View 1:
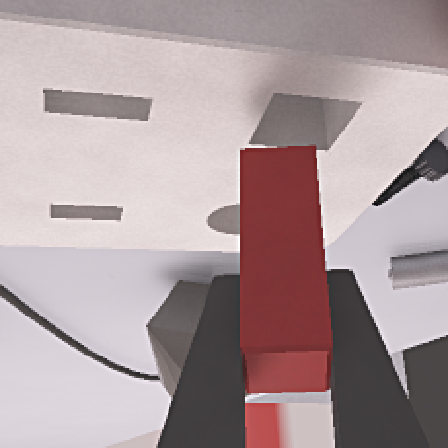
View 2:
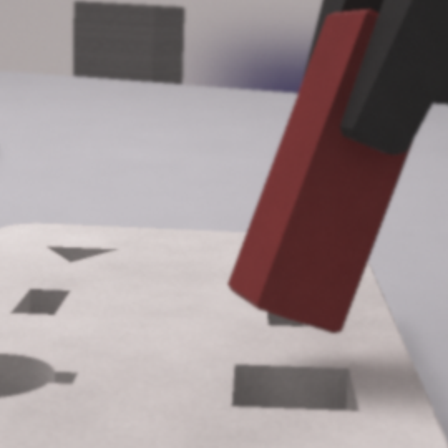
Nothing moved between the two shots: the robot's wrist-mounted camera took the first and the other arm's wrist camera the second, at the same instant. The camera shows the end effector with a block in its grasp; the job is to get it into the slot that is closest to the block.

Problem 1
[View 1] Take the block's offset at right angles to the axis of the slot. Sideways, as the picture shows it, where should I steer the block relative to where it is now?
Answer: Further right
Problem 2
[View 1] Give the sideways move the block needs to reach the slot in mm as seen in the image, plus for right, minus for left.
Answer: +6.5 mm
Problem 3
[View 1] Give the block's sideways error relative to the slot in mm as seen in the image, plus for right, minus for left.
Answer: -6.5 mm
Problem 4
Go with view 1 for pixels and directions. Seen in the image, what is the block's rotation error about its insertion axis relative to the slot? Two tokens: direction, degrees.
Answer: anticlockwise 18
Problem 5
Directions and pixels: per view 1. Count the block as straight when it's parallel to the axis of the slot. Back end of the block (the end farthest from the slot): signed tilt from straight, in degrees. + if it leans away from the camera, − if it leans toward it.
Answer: -20°
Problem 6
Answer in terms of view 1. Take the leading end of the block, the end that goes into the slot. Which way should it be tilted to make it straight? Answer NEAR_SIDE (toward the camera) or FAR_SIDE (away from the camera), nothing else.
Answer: NEAR_SIDE
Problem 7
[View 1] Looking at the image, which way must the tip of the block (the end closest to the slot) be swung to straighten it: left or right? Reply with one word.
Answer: left
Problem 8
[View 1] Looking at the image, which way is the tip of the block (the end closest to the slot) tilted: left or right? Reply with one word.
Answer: right
